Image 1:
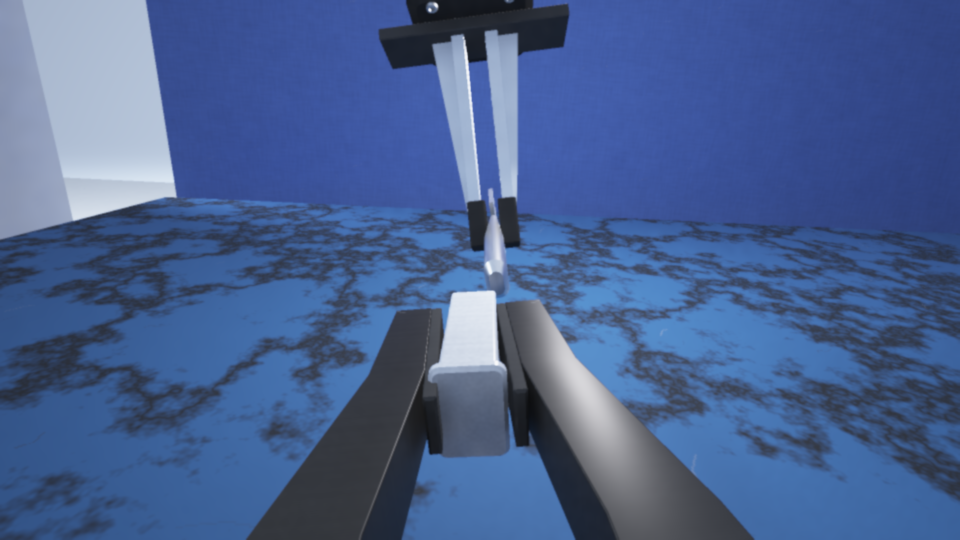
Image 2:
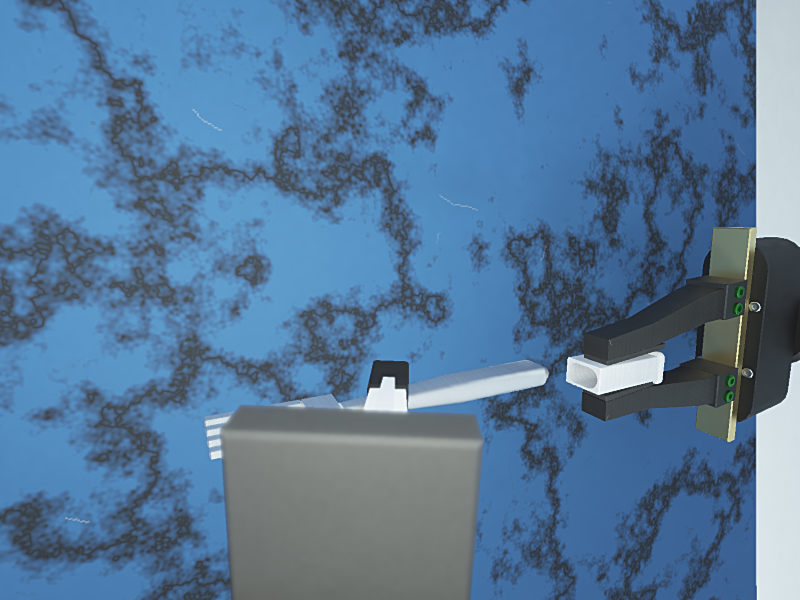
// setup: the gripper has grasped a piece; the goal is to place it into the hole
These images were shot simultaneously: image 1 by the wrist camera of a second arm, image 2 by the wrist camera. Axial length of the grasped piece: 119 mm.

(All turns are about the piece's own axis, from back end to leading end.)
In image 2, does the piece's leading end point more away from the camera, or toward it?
away
